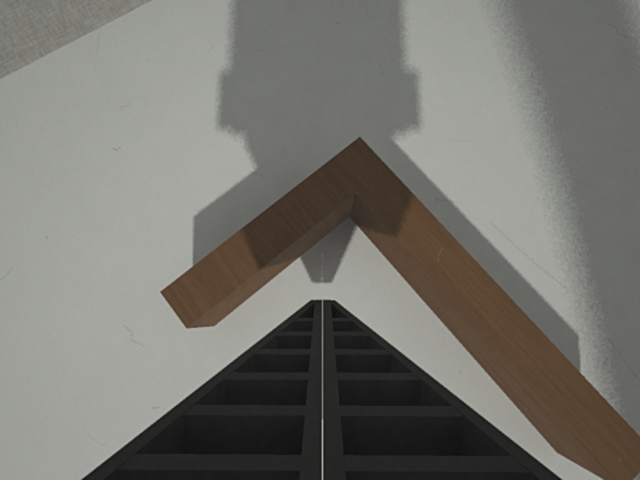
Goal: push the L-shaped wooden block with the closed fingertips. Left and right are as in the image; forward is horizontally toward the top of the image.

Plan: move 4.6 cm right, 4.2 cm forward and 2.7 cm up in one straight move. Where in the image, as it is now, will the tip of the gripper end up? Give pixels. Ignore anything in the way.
(461, 192)

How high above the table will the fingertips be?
5.3 cm

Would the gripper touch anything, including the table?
No

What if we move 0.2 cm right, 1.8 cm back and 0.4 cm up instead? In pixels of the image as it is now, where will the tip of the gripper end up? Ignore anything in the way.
(327, 374)
